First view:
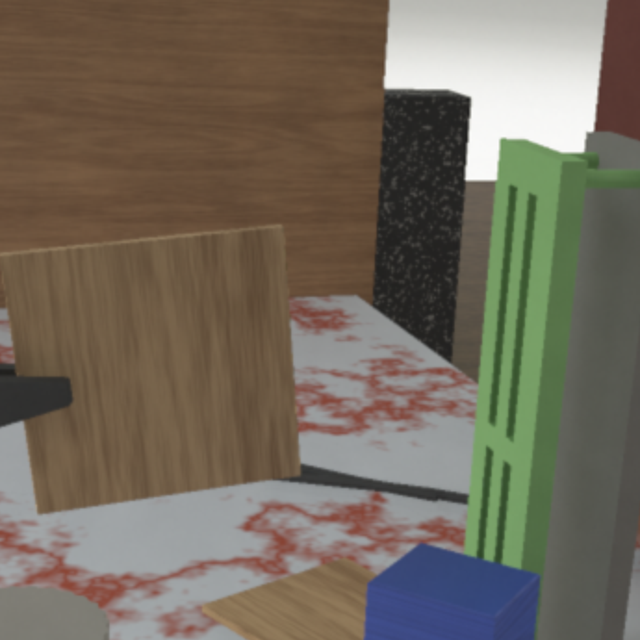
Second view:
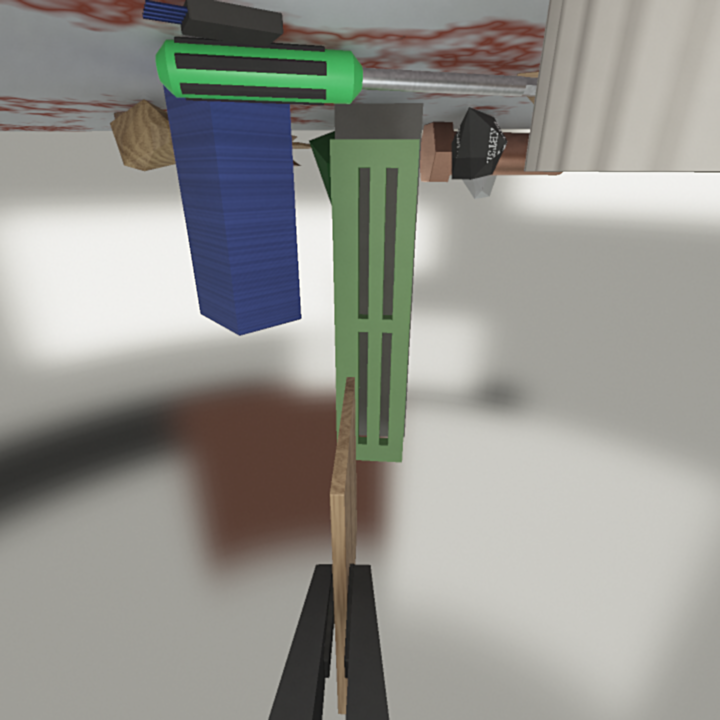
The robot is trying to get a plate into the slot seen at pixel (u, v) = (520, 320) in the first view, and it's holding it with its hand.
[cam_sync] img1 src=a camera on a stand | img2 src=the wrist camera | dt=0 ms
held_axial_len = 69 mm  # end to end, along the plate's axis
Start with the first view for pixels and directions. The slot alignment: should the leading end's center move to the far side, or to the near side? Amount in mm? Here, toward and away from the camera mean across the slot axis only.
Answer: near side, 3.2 mm

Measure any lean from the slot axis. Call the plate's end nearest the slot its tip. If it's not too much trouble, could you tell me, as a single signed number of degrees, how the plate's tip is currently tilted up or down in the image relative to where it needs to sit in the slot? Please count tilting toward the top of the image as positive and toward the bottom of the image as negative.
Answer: +5°

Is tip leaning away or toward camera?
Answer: toward

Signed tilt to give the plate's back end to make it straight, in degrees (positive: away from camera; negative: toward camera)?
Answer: -6°

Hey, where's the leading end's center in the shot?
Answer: (291, 353)

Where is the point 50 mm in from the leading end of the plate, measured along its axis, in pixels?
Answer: (96, 378)

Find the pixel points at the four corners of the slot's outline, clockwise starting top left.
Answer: (528, 192), (536, 196), (513, 442), (505, 436)

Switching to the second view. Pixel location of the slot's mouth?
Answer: (362, 391)

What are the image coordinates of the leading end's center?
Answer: (352, 456)

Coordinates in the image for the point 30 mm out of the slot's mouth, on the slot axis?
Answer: (357, 422)

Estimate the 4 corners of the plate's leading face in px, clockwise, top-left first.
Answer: (346, 376), (354, 376), (356, 526), (349, 526)

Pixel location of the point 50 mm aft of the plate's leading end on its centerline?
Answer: (345, 554)

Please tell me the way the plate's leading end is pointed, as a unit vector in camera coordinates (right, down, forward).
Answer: [0.02, -0.31, 0.95]

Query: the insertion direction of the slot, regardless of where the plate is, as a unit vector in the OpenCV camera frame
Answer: [0.09, -0.40, 0.91]

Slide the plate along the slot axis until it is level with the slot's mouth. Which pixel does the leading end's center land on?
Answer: (365, 380)

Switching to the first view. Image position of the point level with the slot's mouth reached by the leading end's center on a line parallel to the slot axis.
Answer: (516, 343)
